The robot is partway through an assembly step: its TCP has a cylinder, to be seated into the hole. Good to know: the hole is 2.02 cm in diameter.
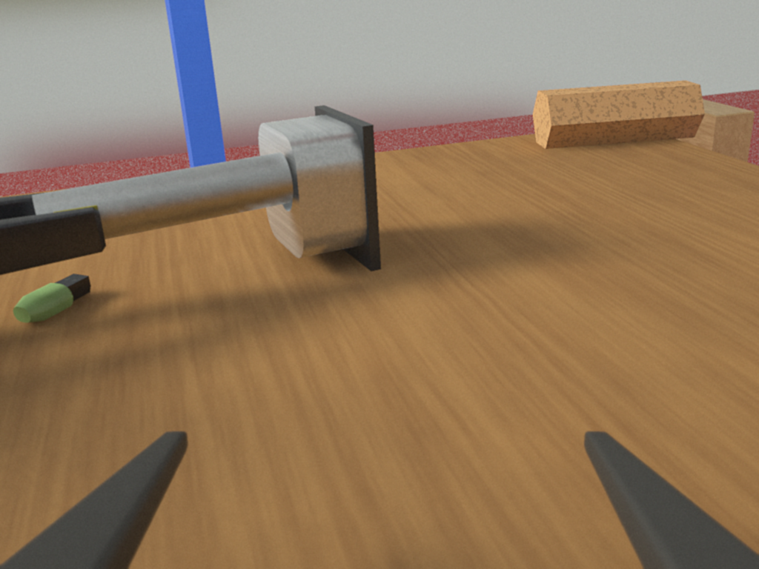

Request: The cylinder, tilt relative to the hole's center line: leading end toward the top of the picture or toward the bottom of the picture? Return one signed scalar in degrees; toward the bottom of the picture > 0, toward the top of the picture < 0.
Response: -1
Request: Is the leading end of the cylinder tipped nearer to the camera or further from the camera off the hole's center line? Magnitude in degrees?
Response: 1° nearer
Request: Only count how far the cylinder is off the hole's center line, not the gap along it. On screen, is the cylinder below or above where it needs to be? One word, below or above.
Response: above
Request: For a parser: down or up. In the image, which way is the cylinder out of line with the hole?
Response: up
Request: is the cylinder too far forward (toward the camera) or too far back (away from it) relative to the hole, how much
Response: too far forward, 8.8 mm
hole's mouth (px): (283, 186)
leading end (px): (284, 177)
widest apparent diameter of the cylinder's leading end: 51 px
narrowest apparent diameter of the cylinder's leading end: 13 px
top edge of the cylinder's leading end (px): (279, 152)
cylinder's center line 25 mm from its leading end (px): (221, 189)
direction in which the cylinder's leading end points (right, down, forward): [0.91, -0.23, 0.36]
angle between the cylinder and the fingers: 2°
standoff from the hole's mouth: 1.7 mm
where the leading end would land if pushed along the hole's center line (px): (288, 177)
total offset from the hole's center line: 9.4 mm
